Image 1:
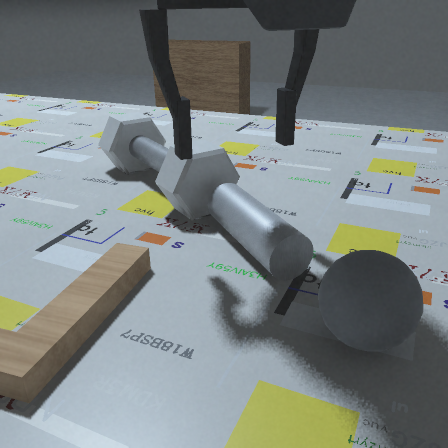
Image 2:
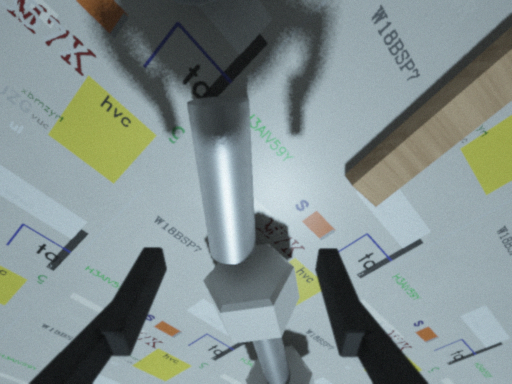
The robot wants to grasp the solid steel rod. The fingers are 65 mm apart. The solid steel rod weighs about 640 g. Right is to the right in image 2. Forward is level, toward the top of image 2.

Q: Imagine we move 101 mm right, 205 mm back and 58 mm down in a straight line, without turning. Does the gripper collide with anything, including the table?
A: Yes
